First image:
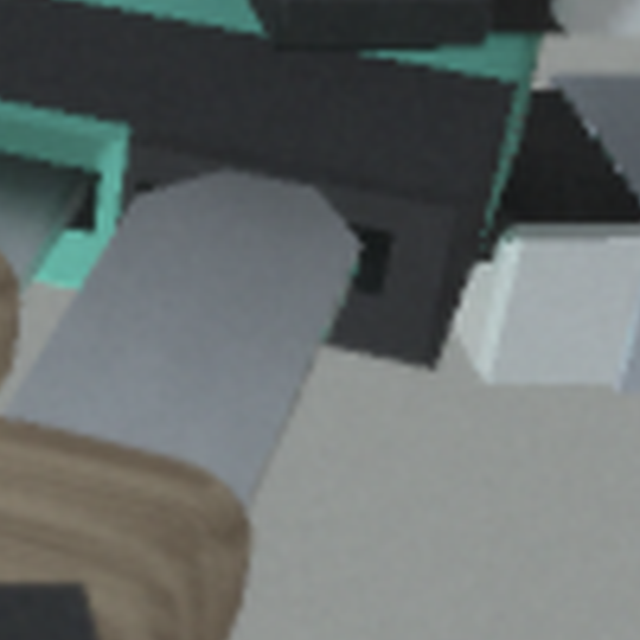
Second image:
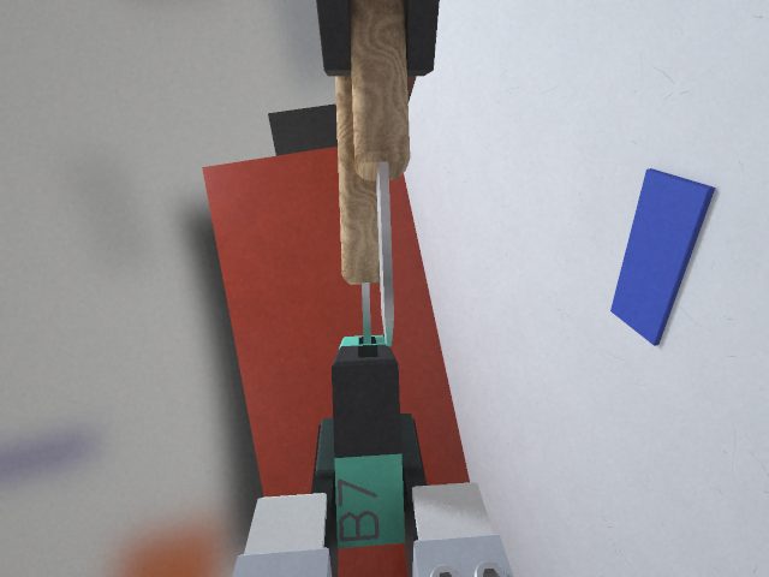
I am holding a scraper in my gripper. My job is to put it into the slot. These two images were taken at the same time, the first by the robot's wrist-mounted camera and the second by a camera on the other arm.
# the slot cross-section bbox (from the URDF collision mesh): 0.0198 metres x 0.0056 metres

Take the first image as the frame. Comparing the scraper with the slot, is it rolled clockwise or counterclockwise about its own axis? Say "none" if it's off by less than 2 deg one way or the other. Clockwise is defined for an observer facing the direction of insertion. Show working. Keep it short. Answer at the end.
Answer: Across its tip, its midline runs from (225, 176) to (314, 194)
Matched to the slot, that would run from (225, 176) to (314, 194)
So it's rolled about 0°
So: none
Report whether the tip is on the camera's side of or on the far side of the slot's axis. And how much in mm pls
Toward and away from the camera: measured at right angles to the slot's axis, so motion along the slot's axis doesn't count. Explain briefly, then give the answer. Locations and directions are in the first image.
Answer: The first image: tip at (269, 185), slot at (257, 237)
The second image: tip at (388, 344), slot at (368, 350)
Let g be the gap along the axis, d the offset away from the first image's camera, and s the offset to the right in the first image
s ≈ -1.0 mm
In the first image it looks -3.9 mm out along the axis: 0.5 g + 0.86 d = -3.9
In the second image it looks 1.5 mm out along the axis: 0.99 g + 0.04 d - 0.15 s = 1.5
Solving: g = 1.6 mm, d = -5.5 mm
So: 5.5 mm to the camera's side
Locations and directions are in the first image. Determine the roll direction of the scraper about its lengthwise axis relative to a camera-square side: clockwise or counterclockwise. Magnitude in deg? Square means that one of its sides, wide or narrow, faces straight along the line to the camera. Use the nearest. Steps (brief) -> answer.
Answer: Across its tip, its midline runs from (225, 176) to (314, 194)
Square to the camera, that would run from (228, 165) to (310, 205)
So it's rolled about 16° counterclockwise
So: 16 deg counterclockwise
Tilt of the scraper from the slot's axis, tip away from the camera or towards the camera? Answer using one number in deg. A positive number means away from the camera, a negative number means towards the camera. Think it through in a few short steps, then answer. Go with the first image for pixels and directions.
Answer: If it were straight, the scraper would be seen about 29° from end-on
It's seen about 29° from end-on
Its tail end leans 29 - 29 = 0°
So: 0
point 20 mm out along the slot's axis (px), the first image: (192, 365)
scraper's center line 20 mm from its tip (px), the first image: (203, 311)
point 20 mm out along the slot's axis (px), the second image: (365, 276)
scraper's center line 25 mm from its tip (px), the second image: (384, 251)
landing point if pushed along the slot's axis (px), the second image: (388, 350)
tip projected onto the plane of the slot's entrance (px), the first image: (274, 176)
